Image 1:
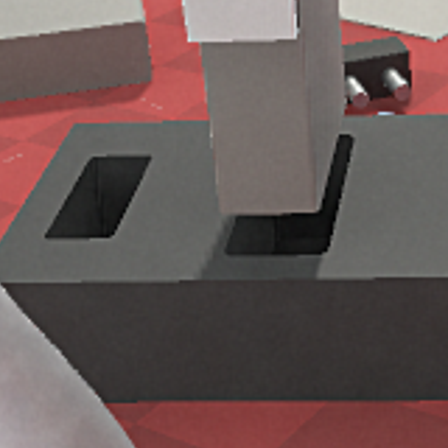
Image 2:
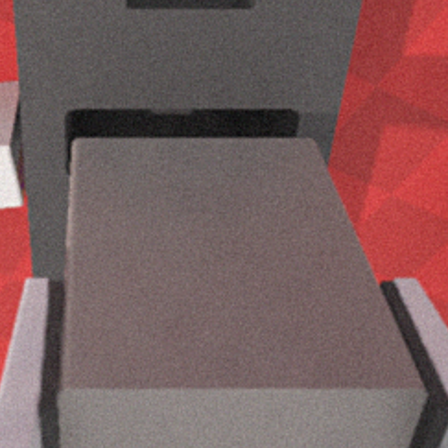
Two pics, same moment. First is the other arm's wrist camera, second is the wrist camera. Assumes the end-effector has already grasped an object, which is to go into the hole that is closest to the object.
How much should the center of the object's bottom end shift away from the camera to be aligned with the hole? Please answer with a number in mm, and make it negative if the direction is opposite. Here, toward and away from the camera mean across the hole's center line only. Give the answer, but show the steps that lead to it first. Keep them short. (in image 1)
Image 1: leading end at (287,152), hole at (294,191)
Image 2: leading end at (191,172), hole at (180,144)
Let g be the gap along the axis, d the offset away from image 1's camera, and s the offset to the right in image 1
s ≈ -0.5 mm
In image 1 it looks 8.0 mm out along the axis: 0.9 g + 0.44 d = 8.0
In image 2 it looks 1.6 mm across the axis (right is positive): -1.0 d = 1.6
Solving: g = 9.7 mm, d = -1.6 mm
Answer: +1.6

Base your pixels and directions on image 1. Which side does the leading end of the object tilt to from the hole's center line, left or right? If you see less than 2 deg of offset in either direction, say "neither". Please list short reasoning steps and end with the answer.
Leading end at (287,152)
20 mm back along its center line: (278,63)
If it were straight, that would be at (278,63)
The difference has a component of 0.0 px right
At about 4.97 px/mm, that's 0.0 / 4.97 = 0.0 mm
Its back end leans asin(0.0 / 20) = 0° that way
Answer: neither

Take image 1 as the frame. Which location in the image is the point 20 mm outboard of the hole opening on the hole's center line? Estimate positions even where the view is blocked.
(285,103)

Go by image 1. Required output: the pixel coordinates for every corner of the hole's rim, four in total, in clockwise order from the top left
(265,136), (355,134), (327,255), (222,256)

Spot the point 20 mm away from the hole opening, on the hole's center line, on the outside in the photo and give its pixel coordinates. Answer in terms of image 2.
(189,203)

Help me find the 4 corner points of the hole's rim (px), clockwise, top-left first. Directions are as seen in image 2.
(63,109), (301,109), (289,177), (66,177)

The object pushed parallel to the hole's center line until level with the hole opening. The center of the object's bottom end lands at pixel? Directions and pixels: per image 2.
(187,145)

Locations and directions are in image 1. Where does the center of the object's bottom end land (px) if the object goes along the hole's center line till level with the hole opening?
(291,194)
